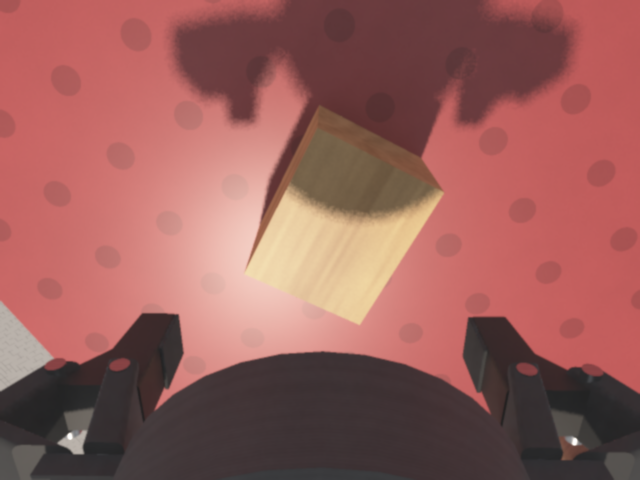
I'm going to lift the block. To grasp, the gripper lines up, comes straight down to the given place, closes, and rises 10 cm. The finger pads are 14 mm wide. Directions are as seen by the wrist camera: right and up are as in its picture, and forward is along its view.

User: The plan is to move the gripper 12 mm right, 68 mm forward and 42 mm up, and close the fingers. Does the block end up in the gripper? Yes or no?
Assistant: Yes

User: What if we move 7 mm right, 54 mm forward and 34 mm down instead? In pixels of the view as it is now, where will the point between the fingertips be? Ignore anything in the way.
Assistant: [339, 395]

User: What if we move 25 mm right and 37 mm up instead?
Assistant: [409, 207]

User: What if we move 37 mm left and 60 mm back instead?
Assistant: [107, 401]

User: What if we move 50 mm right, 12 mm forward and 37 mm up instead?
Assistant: [484, 208]

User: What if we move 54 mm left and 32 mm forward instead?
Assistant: [169, 318]

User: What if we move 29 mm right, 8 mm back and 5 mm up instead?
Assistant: [430, 324]

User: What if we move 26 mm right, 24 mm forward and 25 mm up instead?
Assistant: [400, 247]
